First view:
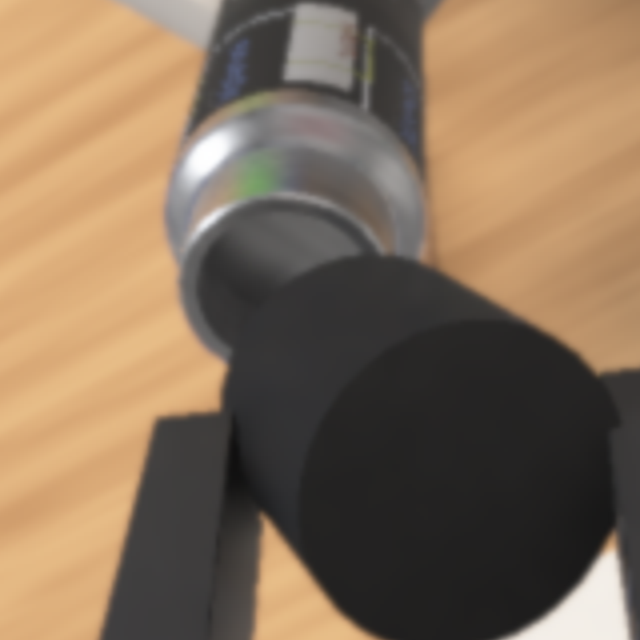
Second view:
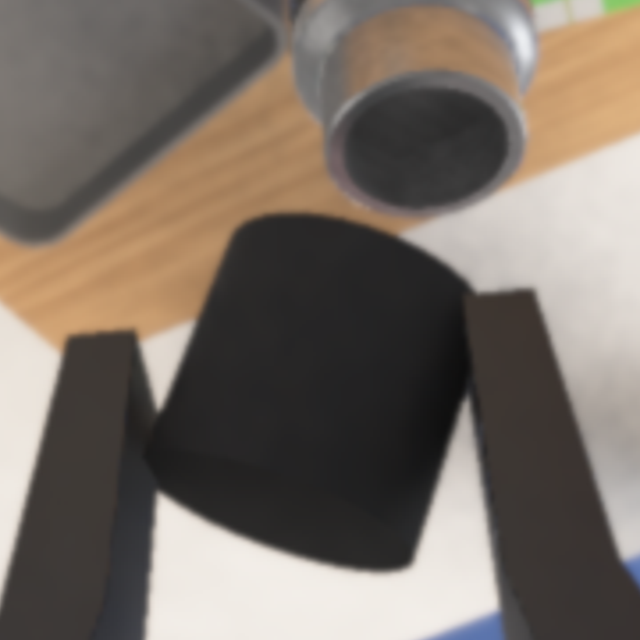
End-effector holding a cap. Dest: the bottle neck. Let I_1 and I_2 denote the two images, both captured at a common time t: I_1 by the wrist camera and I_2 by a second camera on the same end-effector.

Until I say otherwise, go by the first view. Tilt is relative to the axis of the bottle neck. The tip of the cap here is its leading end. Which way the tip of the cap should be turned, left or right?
It should be turned to the right.
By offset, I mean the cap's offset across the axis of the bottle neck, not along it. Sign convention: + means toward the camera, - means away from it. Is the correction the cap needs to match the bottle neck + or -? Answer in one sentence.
The correction is -.
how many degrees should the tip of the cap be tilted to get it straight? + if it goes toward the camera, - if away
+19°
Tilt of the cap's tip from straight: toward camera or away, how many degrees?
Away, 19°
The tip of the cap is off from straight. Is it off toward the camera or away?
away
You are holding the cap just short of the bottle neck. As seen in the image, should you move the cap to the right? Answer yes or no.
No
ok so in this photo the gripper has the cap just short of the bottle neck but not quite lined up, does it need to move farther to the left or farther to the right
farther to the left
